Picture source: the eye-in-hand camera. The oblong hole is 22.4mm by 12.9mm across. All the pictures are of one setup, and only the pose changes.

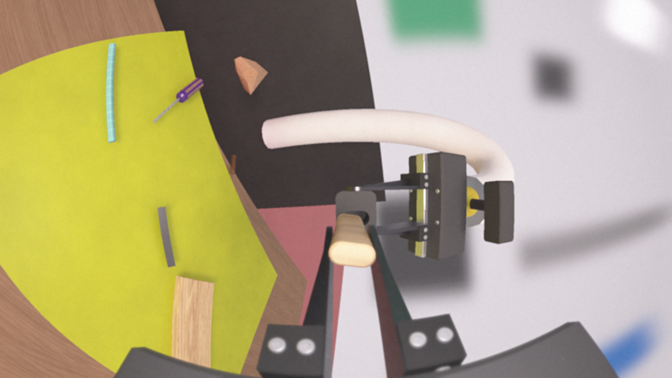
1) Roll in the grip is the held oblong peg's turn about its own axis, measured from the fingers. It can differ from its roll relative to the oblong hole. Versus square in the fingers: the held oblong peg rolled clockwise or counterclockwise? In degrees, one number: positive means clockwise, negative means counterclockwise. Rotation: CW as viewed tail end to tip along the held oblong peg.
10
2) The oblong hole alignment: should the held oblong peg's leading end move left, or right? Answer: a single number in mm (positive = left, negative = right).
-6.4
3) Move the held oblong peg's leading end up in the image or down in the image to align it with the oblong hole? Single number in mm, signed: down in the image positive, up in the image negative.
-0.1
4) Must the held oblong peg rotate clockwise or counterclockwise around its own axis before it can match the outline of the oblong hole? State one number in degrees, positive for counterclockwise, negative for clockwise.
9
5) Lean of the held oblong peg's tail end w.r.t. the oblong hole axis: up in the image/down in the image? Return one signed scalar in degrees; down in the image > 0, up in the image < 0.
0
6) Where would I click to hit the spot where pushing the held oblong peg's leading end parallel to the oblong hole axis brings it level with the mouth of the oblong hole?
[348, 218]
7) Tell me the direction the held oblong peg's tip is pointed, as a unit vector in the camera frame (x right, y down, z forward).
[0.04, -0.03, 1.00]

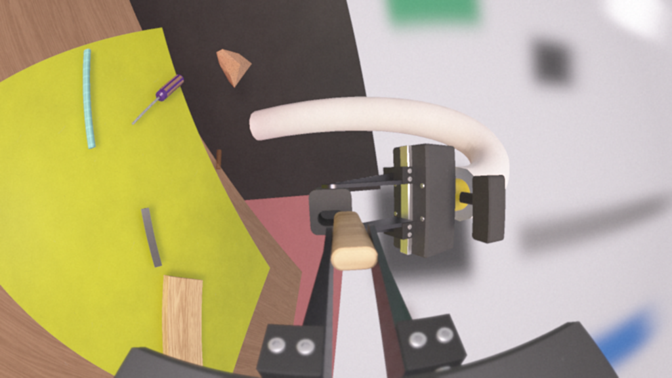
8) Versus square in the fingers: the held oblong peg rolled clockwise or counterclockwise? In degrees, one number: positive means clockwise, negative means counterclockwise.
0
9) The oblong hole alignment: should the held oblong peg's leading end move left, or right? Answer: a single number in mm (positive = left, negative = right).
12.7
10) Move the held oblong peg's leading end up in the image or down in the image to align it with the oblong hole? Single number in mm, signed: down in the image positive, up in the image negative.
0.9
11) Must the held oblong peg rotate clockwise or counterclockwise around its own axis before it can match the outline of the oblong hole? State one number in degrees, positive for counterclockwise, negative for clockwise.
0
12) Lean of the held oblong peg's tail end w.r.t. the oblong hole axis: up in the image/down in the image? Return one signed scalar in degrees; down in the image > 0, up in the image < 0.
0
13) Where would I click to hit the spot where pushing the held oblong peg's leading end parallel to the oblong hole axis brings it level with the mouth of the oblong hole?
[346, 217]
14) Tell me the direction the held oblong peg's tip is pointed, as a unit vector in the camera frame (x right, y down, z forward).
[0.01, -0.07, 1.00]

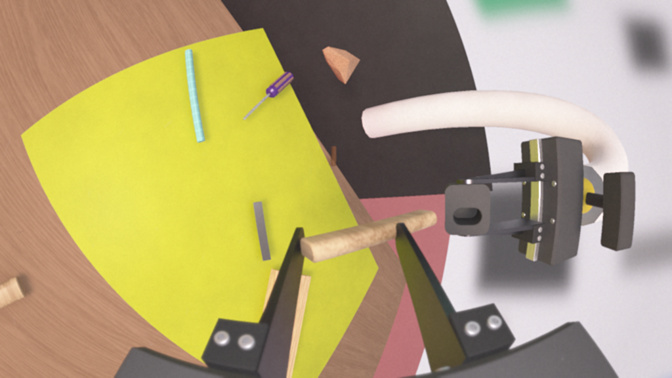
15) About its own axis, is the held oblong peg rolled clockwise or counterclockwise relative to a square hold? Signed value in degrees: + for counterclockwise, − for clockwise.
4
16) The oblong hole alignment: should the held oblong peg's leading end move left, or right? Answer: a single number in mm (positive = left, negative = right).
-31.1
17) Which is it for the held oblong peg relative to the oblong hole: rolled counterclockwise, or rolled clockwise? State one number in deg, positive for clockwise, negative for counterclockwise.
0
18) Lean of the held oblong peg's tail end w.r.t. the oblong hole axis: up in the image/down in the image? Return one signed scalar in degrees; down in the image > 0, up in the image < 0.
4
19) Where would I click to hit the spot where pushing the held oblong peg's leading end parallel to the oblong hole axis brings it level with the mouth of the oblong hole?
[427, 215]
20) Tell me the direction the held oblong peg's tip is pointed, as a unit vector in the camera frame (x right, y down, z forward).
[0.86, -0.11, 0.49]

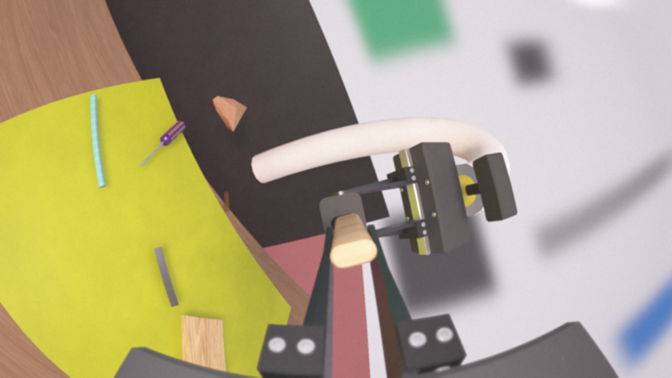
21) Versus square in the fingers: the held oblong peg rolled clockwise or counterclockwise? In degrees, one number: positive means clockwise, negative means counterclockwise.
-12
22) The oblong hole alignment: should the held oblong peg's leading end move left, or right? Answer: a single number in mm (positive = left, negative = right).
2.7
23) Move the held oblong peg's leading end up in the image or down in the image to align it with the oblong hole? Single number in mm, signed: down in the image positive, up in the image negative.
1.5
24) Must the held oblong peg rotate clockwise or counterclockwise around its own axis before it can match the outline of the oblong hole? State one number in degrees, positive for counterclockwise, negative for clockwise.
-2
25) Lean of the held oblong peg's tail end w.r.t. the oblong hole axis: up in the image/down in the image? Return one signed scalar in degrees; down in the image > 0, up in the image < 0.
7
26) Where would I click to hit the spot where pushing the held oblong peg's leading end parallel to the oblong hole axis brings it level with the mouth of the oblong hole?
[347, 221]
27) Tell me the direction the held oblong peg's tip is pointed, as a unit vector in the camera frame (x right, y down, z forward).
[0.02, -0.02, 1.00]

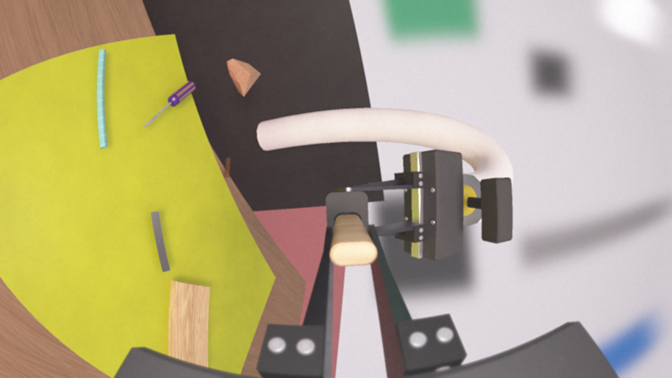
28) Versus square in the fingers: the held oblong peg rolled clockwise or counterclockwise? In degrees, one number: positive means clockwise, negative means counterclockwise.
0
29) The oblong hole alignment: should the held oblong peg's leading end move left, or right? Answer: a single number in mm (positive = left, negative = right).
0.0
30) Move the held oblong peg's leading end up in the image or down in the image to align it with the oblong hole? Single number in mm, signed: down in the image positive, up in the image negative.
0.0
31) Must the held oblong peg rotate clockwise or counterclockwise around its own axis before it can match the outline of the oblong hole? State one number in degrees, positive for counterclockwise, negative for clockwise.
0
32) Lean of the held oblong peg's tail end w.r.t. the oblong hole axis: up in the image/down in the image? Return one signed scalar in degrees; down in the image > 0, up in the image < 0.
0
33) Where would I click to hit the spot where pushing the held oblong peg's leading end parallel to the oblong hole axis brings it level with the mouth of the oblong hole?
[347, 220]
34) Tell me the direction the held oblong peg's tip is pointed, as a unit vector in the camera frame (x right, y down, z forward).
[0.02, -0.02, 1.00]

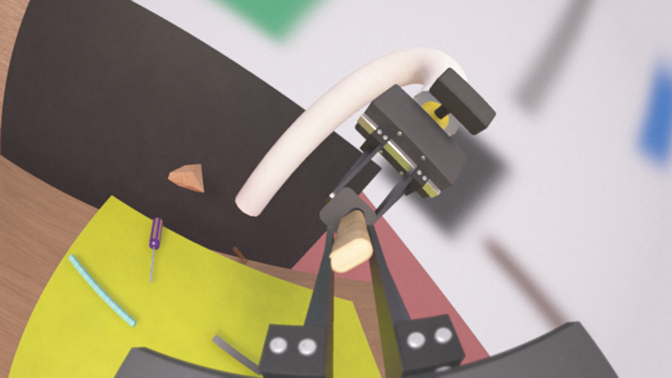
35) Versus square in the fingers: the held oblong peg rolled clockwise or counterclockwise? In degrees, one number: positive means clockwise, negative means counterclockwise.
-30
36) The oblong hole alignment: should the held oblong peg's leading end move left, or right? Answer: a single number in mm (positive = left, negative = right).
-0.3
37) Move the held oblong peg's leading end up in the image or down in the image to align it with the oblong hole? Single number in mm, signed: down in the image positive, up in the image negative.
0.2
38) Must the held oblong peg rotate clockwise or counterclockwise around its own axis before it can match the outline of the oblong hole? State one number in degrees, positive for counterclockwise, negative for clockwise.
14
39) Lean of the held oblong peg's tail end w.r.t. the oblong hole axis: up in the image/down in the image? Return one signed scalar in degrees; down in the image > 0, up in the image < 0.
1
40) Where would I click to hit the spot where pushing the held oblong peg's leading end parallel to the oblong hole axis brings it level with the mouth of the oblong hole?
[351, 219]
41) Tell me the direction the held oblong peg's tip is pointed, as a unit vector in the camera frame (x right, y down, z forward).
[0.07, -0.04, 1.00]

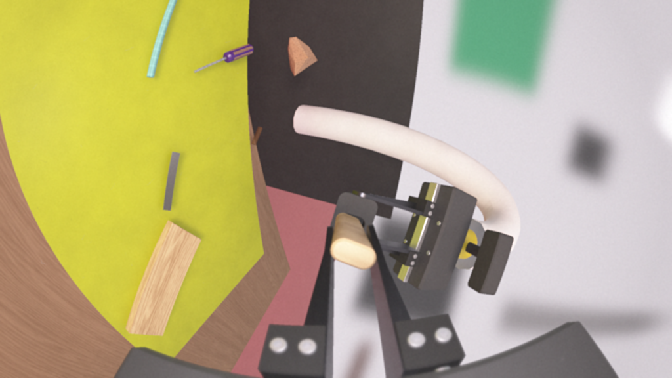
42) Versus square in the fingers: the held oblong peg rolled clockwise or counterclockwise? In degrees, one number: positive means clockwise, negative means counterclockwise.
25
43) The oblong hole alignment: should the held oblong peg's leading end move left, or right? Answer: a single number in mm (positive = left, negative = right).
-3.3
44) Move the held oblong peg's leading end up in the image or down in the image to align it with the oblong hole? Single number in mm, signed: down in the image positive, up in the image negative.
2.8
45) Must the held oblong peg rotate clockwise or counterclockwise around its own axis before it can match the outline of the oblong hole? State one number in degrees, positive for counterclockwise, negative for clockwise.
5
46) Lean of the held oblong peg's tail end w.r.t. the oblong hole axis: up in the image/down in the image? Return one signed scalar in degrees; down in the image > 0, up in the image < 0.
1
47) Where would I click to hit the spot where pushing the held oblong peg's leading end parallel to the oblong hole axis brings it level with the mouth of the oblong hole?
[348, 219]
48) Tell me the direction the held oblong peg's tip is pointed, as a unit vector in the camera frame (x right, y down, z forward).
[0.02, -0.02, 1.00]
